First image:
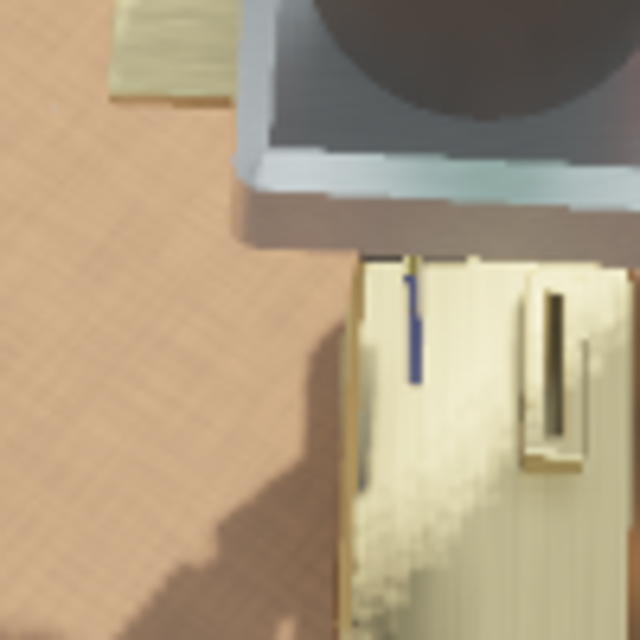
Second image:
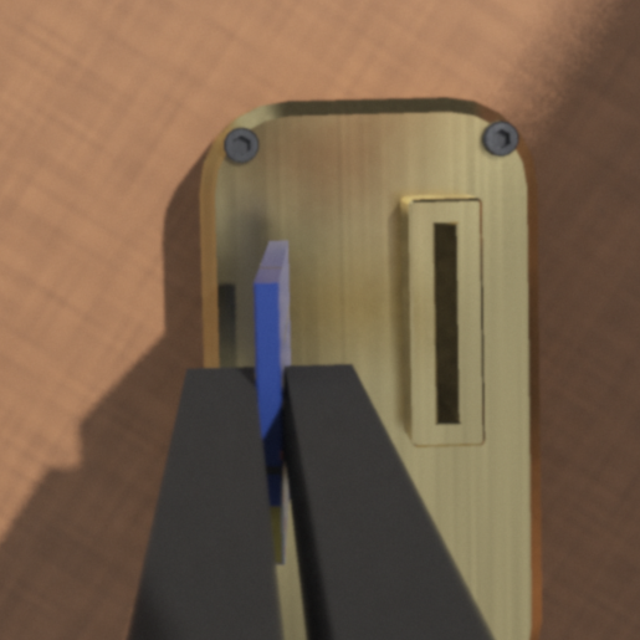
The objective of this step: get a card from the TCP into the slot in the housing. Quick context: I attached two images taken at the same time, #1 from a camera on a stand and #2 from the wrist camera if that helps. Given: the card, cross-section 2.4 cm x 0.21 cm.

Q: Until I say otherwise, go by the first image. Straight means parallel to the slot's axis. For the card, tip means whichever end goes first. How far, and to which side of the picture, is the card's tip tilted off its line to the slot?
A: 5° to the right
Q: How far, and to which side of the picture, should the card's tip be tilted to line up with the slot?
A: 5° to the left
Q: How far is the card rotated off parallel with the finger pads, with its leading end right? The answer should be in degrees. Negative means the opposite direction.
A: 6
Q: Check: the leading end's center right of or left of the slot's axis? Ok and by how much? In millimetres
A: 21 mm left
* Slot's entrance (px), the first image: [555, 363]
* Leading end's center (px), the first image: [417, 318]
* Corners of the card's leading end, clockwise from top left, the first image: [412, 247], [427, 248], [422, 389], [408, 389]
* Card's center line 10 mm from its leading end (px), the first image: [416, 283]
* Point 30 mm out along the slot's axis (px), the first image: [578, 261]
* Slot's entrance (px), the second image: [447, 323]
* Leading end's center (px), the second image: [281, 346]
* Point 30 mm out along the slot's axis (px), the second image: [515, 383]
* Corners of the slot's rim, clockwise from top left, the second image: [435, 224], [457, 224], [460, 421], [438, 422]
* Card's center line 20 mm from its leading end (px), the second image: [274, 389]
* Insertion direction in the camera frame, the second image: [-0.01, -0.05, 1.00]
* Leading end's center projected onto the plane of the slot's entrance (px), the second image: [275, 327]
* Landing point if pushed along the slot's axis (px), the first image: [411, 354]
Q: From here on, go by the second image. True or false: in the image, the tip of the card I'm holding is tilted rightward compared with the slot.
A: True
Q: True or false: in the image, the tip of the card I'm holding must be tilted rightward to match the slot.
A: False
